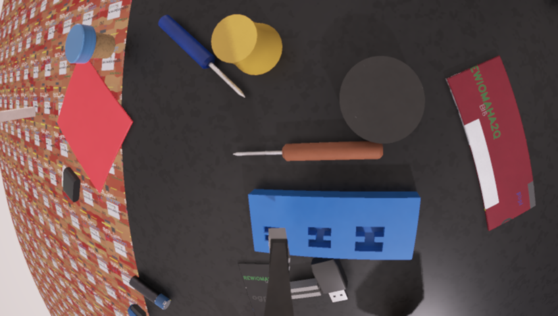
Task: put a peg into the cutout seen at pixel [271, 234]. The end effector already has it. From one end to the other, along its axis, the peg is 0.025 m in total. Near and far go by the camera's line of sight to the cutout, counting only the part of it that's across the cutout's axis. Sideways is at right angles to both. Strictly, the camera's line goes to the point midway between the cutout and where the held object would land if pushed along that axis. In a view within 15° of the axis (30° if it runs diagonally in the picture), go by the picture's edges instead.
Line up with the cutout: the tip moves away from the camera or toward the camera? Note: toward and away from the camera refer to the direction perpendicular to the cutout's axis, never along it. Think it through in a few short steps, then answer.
Tip at (276,233), cutout at (271,234)
Gap along the axis ≈ 15.2 mm
Pushed straight in, it lands at (283,222)
Its miss has a component of 15.9 px toward the camera
Scale that way ≈ 1.28 px/mm
Offset = 15.9 / 1.28 = 12.4 mm
Answer: Away

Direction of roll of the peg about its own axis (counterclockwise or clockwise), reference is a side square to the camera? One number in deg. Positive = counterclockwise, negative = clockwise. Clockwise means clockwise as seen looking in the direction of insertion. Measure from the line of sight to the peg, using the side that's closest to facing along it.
-6

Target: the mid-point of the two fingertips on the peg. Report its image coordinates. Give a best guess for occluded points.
(279,254)

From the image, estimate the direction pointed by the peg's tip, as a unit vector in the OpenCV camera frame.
[-0.09, -0.43, 0.90]
